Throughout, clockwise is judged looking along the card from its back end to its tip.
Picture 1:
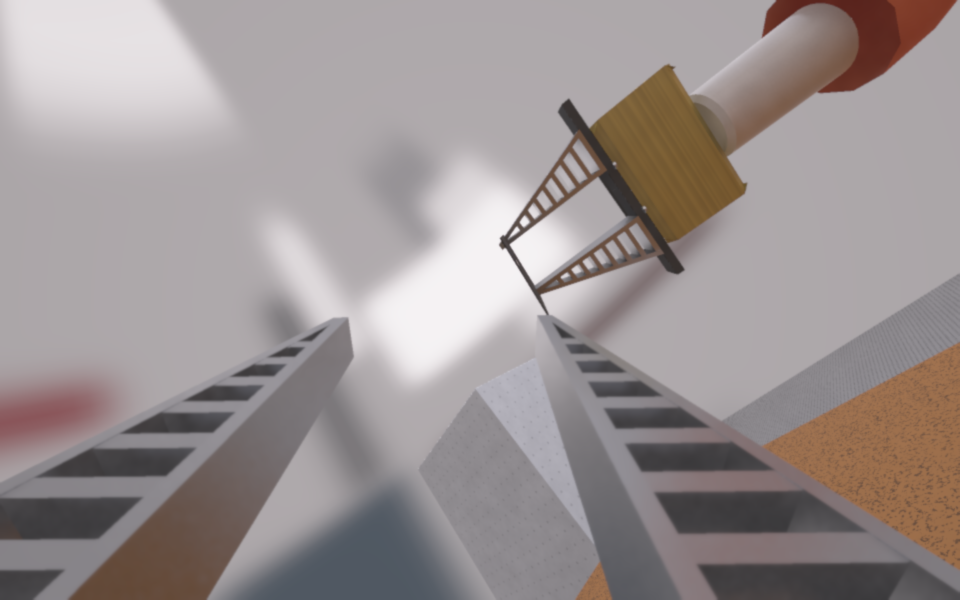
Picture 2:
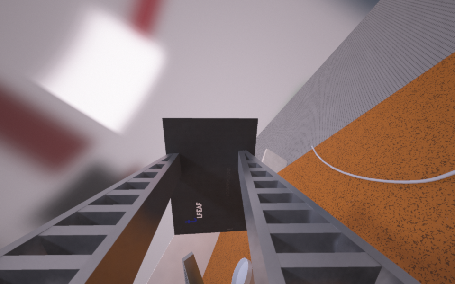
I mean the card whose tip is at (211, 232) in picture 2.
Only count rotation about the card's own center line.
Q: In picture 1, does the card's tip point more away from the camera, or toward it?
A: Toward
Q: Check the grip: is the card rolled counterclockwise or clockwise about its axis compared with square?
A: Counterclockwise
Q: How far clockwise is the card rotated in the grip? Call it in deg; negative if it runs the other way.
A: -5
